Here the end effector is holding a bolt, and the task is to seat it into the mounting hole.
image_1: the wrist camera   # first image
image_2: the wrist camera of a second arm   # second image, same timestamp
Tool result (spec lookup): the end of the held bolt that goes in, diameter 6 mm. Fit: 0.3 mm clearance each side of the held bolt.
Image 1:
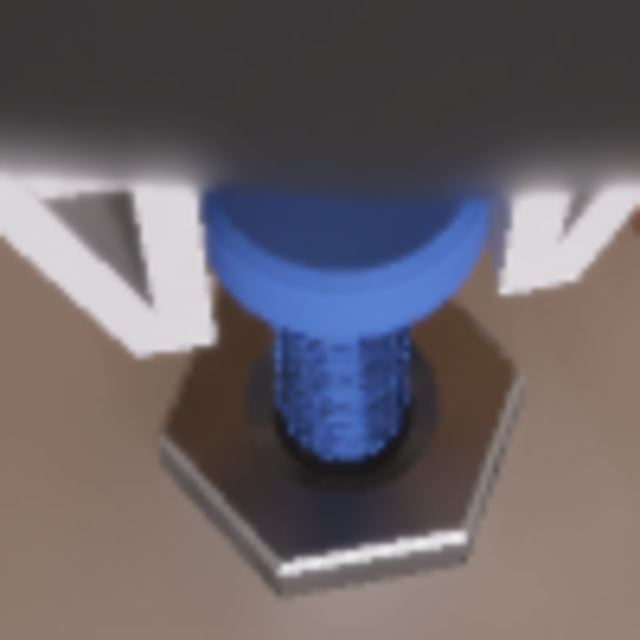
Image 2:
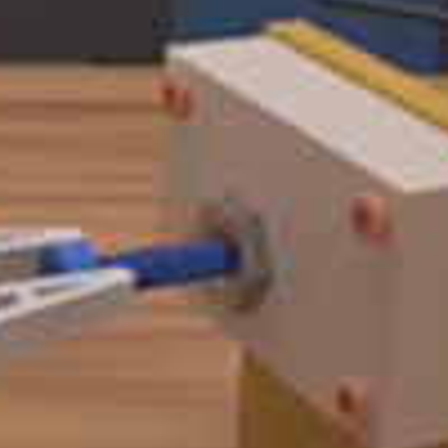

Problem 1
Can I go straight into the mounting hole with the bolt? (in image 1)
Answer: Yes. It's lined up and straight, so push it straight in.

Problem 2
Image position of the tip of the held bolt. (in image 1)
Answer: [342, 401]

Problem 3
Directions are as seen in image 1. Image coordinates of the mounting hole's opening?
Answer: [342, 402]

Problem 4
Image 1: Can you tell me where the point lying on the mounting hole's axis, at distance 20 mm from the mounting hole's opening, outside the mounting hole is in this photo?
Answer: [341, 210]

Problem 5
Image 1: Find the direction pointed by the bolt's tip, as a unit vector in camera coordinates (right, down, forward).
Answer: [-0.05, 0.33, 0.94]

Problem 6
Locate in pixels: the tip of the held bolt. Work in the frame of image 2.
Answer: [217, 256]

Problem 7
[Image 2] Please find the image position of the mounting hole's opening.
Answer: [218, 256]

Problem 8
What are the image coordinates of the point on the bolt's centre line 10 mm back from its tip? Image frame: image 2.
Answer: [153, 268]

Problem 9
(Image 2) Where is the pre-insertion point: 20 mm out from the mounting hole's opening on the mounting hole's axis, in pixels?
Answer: [88, 279]

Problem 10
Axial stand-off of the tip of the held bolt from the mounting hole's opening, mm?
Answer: 0.2 mm

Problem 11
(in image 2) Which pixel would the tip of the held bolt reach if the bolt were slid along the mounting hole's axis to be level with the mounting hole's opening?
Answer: [218, 256]

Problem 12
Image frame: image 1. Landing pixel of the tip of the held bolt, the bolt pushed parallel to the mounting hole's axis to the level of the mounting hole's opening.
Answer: [342, 402]
